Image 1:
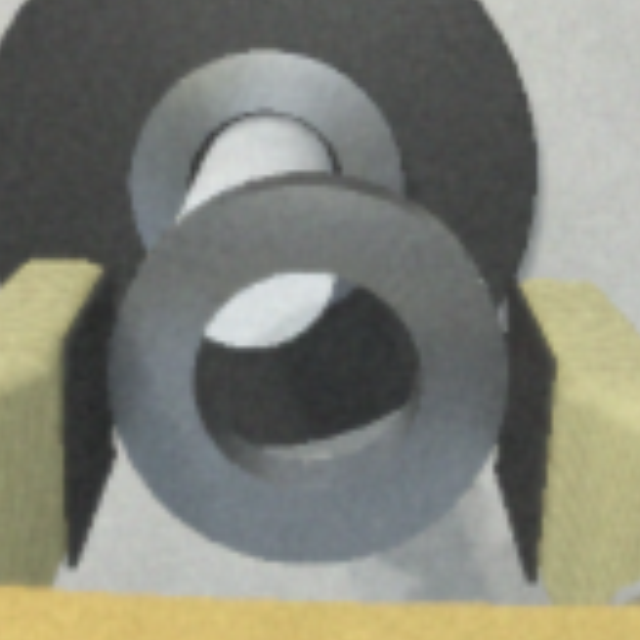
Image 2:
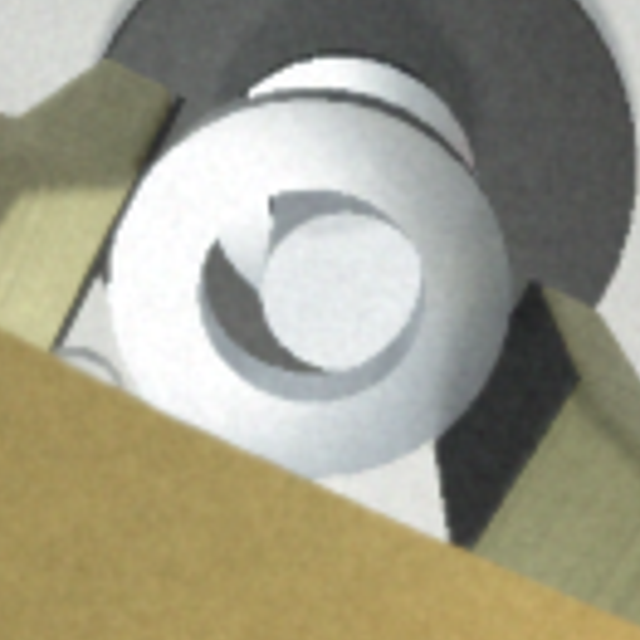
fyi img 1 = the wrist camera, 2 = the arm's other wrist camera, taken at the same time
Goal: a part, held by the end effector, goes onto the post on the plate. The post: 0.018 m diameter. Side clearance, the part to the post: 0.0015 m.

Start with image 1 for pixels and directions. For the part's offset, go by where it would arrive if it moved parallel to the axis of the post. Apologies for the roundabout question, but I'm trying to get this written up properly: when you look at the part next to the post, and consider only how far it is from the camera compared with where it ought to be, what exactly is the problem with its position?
It's too far from the camera
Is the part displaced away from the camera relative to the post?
Yes
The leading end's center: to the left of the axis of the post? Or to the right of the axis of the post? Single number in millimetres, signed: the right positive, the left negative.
6.9
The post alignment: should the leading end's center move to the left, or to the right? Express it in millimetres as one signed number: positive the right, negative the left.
-6.9
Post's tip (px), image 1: (249, 266)
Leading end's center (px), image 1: (308, 359)
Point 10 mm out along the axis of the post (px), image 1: (244, 291)
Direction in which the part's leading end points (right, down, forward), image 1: [-0.05, -0.25, 0.97]
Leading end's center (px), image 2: (311, 272)
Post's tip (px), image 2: (345, 293)
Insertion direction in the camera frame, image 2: [-0.05, -0.25, 0.97]
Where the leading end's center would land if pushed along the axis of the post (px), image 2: (313, 226)
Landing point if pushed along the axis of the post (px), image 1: (310, 313)
